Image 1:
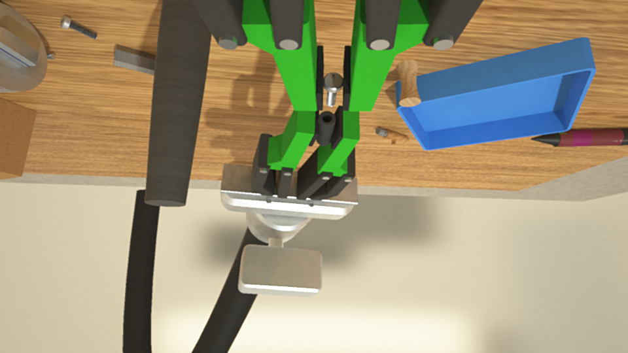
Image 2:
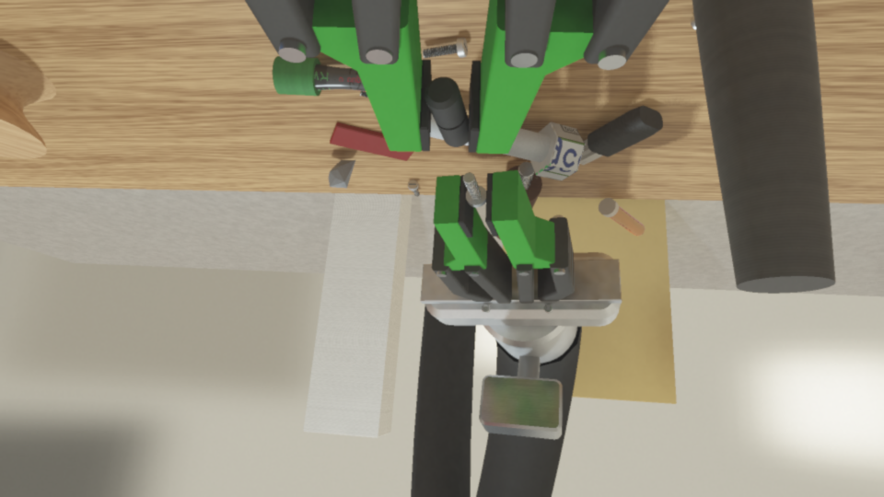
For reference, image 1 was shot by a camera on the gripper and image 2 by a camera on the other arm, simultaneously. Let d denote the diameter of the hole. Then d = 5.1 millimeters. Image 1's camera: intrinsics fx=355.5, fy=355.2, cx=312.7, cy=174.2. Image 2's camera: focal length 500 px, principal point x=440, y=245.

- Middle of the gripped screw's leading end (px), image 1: x=330, y=102
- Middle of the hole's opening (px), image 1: x=327, y=118
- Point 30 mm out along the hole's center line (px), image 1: x=333, y=82
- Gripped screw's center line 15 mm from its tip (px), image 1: x=333, y=84
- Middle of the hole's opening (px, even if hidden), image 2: x=457, y=133
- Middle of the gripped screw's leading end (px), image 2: x=468, y=177
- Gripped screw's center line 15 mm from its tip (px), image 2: x=476, y=194
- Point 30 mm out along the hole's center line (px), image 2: x=471, y=169
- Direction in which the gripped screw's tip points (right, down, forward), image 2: [-0.22, -0.27, -0.94]
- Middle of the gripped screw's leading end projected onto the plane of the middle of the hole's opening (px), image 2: x=458, y=151
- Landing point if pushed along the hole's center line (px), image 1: x=326, y=127

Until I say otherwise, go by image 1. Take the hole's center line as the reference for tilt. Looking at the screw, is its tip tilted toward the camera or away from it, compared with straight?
away

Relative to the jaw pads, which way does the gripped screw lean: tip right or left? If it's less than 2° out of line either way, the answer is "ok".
Left

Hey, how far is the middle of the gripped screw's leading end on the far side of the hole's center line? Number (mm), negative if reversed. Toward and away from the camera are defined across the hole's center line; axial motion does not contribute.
-5.4
